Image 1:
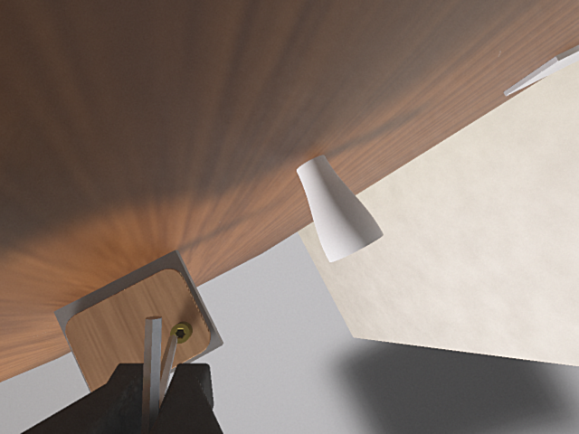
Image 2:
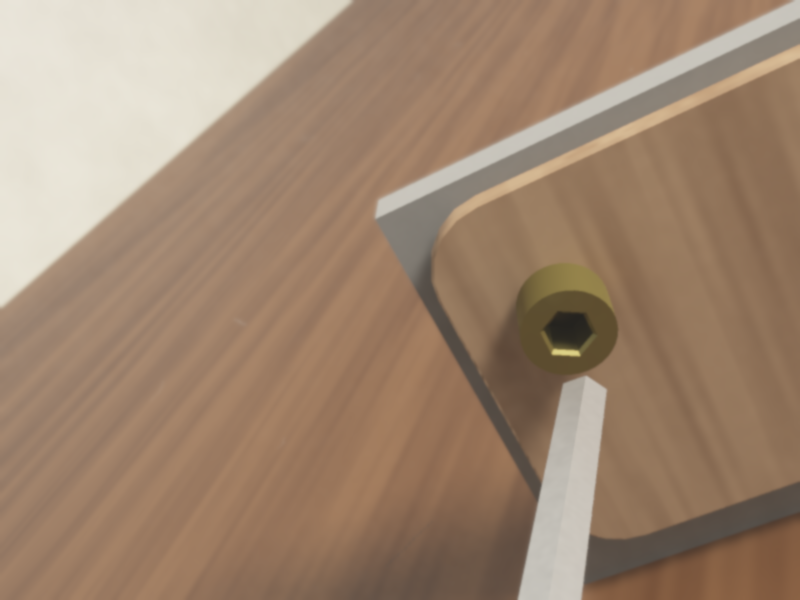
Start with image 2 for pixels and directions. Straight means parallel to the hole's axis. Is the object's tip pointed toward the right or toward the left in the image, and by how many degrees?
Toward the right, 11°
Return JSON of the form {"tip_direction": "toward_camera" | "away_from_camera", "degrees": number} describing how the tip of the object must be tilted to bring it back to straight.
{"tip_direction": "toward_camera", "degrees": 6}
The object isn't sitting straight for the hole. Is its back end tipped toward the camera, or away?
Toward
